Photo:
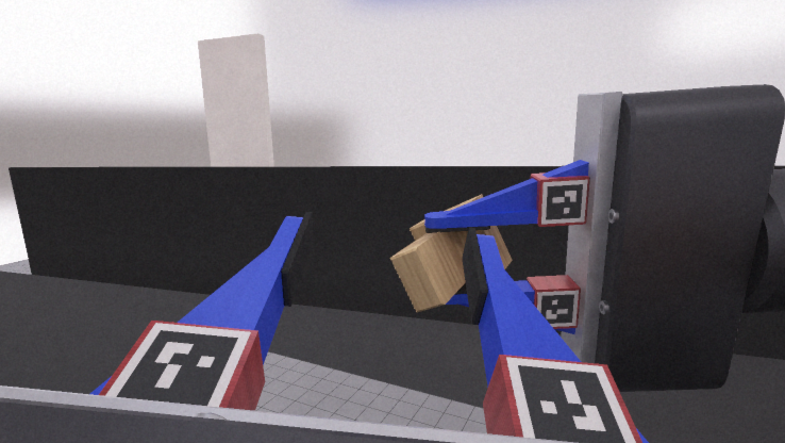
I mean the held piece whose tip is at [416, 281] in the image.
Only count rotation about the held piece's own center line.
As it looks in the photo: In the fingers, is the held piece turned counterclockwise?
yes
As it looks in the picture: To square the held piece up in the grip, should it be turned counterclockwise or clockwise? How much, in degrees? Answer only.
clockwise, 25.4°
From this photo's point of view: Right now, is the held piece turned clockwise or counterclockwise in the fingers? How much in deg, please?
counterclockwise, 25.4°
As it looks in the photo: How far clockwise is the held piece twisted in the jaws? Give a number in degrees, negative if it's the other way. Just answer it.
-25.4
